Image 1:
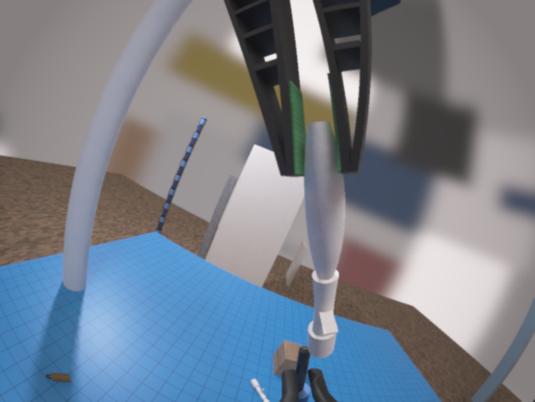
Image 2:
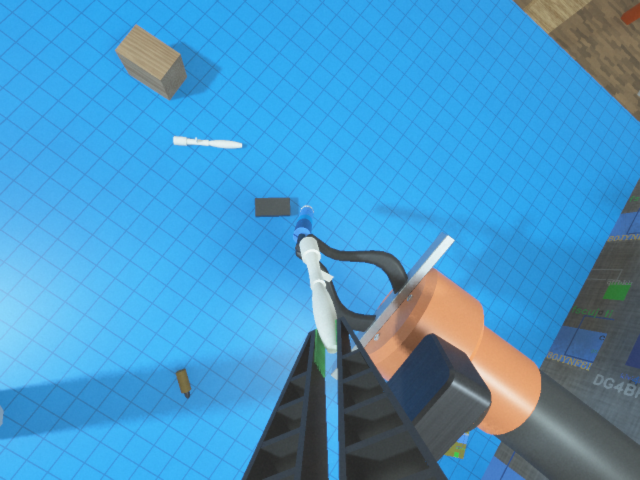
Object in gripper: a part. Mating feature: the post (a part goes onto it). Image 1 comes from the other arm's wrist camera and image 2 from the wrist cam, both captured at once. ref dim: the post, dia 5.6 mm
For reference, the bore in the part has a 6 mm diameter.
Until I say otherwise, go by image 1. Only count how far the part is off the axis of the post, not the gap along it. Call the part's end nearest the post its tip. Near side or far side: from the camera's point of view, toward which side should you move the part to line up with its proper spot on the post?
Far side
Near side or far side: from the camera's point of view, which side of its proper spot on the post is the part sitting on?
Near side
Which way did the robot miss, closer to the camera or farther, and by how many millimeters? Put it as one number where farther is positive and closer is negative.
-1.0 mm
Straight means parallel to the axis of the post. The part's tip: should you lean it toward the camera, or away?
toward
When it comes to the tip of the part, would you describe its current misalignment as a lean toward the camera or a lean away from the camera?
Away
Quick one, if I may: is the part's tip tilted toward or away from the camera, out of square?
Away
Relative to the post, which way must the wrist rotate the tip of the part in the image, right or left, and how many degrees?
Left, 3.6 degrees
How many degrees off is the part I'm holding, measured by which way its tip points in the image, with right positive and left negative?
3.6°
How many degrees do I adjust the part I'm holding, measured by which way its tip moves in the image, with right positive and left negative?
-3.6°
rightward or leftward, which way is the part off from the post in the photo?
rightward
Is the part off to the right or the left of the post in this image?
The right
